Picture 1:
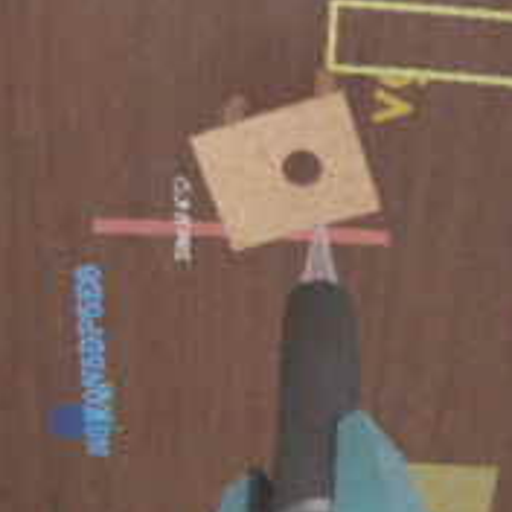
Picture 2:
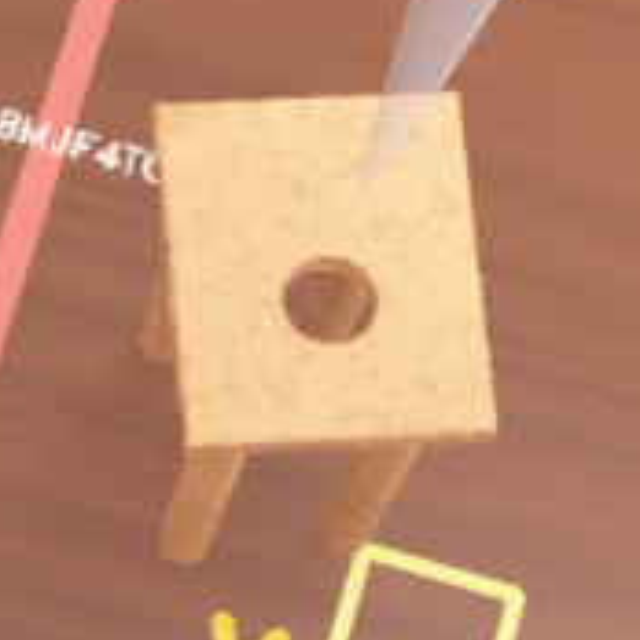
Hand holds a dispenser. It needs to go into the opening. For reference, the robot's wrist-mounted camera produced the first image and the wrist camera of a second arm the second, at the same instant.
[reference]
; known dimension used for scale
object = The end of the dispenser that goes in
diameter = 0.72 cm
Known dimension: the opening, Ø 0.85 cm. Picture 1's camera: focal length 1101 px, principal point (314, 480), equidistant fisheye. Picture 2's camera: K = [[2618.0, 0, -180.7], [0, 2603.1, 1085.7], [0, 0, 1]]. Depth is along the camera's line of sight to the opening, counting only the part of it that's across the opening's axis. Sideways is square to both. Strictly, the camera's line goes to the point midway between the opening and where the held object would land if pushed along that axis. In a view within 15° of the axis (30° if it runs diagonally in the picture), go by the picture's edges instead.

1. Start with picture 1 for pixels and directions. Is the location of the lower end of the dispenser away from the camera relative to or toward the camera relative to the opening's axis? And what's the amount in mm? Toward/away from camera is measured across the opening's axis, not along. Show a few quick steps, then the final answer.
Picture 1: tip at (319, 224), opening at (301, 169)
Picture 2: tip at (369, 180), opening at (330, 299)
Let g be the gap along the axis, d the offset away from picture 1's camera, and s the offset to the right in picture 1
s ≈ 3.9 mm
In picture 1 it looks 10.1 mm out along the axis: 0.35 g + 0.94 d - 0.02 s = 10.1
In picture 2 it looks 9.2 mm out along the axis: 0.5 g - 0.1 d - 0.86 s = 9.2
Solving: g = 25.4 mm, d = 1.4 mm
Answer: Away, 1.4 mm
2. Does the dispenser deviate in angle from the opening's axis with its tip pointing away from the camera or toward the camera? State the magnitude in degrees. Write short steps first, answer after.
If it were straight, the dispenser would be seen about 24° from end-on
It's seen about 23° from end-on
Its tail end leans 24 - 23 = 1° toward the camera, so its tip points away from the camera
Answer: Away, 1 degree
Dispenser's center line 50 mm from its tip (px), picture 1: (319, 356)
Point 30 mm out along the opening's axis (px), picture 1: (298, 226)
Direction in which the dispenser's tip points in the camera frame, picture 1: [0.00, -0.59, 0.81]
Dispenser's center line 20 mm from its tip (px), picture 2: (436, 31)
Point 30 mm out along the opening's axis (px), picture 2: (412, 107)
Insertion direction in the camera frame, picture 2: [-0.02, 0.19, 0.98]
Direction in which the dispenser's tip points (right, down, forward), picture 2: [-0.03, 0.18, 0.98]
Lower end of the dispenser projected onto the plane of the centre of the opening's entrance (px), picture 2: (304, 334)
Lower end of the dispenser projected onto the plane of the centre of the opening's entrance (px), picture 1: (320, 175)
